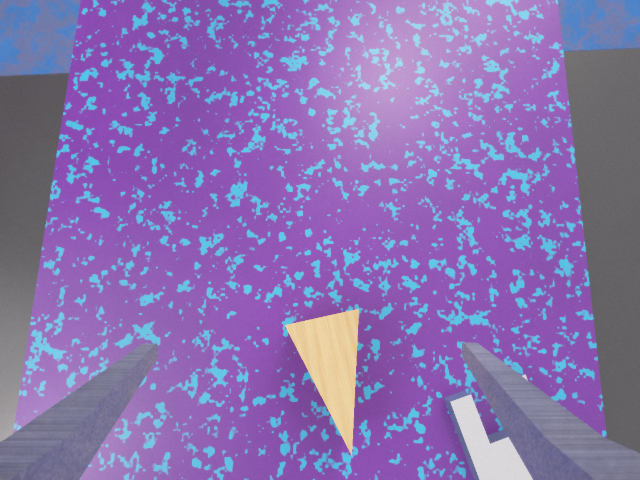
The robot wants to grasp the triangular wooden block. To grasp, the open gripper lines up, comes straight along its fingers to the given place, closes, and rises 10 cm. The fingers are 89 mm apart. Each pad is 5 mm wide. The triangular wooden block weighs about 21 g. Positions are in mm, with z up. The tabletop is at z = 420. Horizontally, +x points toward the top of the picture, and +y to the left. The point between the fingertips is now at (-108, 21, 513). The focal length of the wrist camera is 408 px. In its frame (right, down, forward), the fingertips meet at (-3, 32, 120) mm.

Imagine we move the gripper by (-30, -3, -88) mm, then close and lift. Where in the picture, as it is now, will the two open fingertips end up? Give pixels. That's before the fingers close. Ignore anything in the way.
(229, 401) and (411, 400)

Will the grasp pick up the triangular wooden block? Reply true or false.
true

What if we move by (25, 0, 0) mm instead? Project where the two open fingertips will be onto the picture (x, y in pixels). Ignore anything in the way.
(164, 264) and (456, 264)

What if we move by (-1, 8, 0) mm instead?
(129, 352) and (433, 351)

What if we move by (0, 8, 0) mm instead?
(131, 349) and (435, 348)

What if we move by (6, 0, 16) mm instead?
(135, 327) and (481, 326)
